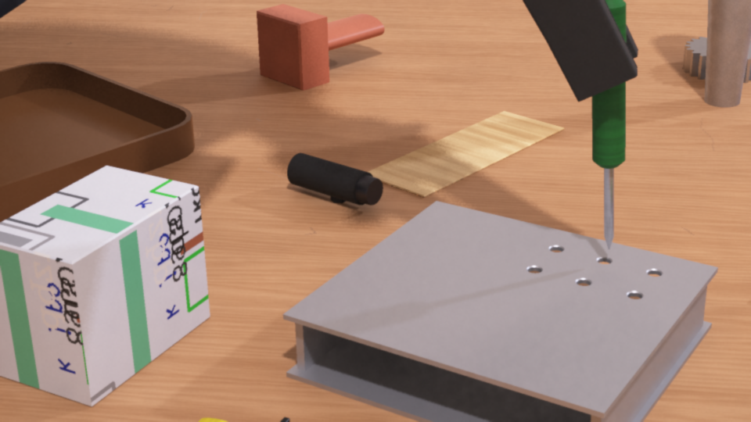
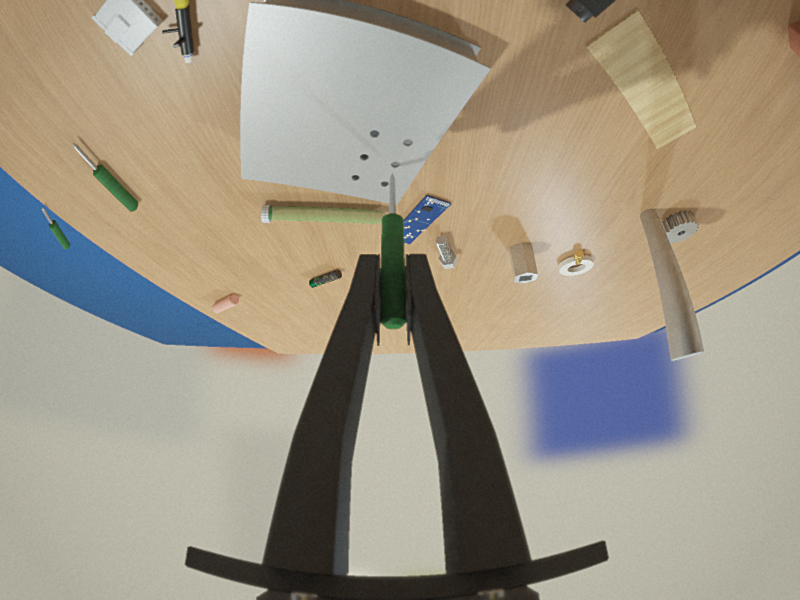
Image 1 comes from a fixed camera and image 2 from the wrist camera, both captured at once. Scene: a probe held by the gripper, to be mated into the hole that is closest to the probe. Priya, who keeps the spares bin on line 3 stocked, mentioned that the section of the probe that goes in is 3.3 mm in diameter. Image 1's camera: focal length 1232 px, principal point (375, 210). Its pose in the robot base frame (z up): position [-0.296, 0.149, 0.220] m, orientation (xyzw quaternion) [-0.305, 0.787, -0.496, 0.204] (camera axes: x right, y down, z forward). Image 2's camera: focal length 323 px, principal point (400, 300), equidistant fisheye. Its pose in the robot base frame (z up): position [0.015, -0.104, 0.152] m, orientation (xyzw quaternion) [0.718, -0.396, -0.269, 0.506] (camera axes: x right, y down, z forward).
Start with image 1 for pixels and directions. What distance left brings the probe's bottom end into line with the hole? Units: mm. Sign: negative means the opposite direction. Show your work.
Tip at (609, 249), hole at (604, 260)
Gap along the axis ≈ 5.3 mm
Pushed straight in, it lands at (608, 263)
Its miss has a component of 3.7 px right
Scale that way ≈ 2.99 px/mm
Offset = 3.7 / 2.99 = 1.2 mm
So: 1.2
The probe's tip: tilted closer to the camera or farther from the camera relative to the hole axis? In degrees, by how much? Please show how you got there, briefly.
If it were straight, the probe would be seen about 63° from end-on
It's seen about 63° from end-on
Its back end leans 63 - 63 = 0°
So: 0°
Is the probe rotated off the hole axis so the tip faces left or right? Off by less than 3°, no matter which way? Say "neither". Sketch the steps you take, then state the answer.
Tip at (609, 249)
50 mm back along its center line: (608, 109)
If it were straight, that would be at (618, 110)
The difference has a component of 10.0 px left
At about 3.17 px/mm, that's 10.0 / 3.17 = 3.2 mm
Its back end leans asin(3.2 / 50) = 4° that way, so its tip points right
So: Right
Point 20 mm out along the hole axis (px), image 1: (608, 207)
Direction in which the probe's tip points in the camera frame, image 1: [0.08, 0.91, 0.41]
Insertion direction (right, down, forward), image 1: [0.02, 0.91, 0.42]
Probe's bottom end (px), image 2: (392, 173)
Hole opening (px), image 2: (395, 164)
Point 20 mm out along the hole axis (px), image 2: (395, 192)
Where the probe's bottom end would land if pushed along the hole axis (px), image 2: (392, 166)
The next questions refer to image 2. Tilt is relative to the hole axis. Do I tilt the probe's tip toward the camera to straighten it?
Yes.
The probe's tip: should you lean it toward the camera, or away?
toward
